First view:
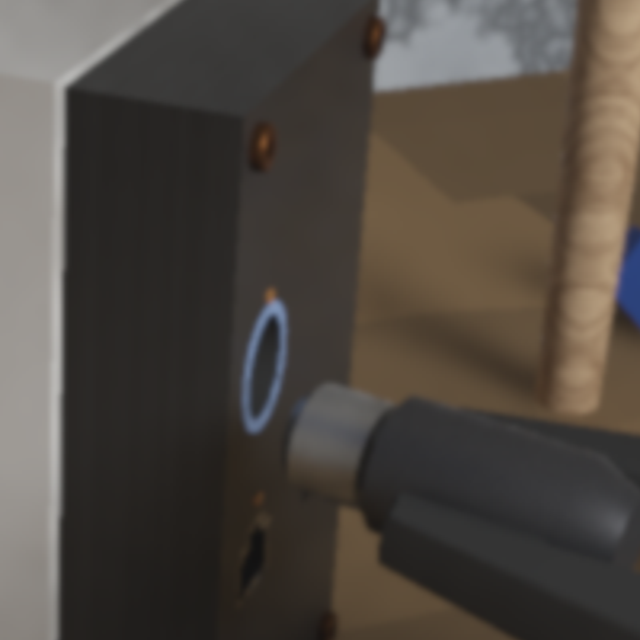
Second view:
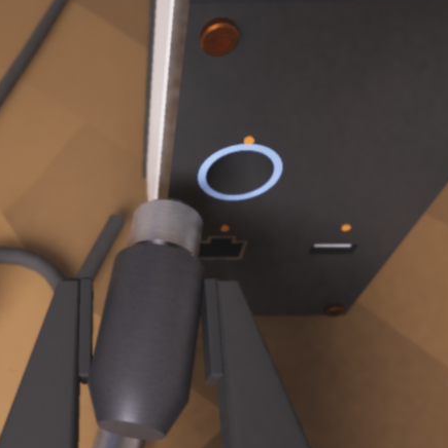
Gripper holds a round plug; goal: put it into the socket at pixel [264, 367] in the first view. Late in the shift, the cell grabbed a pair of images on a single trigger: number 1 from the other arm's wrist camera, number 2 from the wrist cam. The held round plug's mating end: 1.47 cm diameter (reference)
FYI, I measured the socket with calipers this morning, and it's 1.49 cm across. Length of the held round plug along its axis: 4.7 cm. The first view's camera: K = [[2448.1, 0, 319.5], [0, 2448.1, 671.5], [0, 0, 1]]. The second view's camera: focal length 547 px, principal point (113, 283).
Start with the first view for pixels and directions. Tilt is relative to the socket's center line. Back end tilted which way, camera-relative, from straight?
Toward the camera.

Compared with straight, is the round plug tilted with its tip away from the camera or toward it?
It's tilted with its tip away from the camera.

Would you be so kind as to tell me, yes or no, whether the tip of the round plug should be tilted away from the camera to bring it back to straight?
No

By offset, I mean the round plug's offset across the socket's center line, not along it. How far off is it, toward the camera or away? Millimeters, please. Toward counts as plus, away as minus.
+14.0 mm

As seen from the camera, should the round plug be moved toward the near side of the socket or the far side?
far

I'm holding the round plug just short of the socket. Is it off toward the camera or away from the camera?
It's off toward the camera.

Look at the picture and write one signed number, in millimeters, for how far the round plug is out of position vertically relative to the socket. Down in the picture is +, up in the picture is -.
+7.6 mm

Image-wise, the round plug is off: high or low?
Low

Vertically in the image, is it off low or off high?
Low

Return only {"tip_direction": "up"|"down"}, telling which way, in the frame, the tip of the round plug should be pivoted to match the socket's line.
{"tip_direction": "down"}

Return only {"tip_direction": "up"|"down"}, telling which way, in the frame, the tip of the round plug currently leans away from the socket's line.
{"tip_direction": "up"}
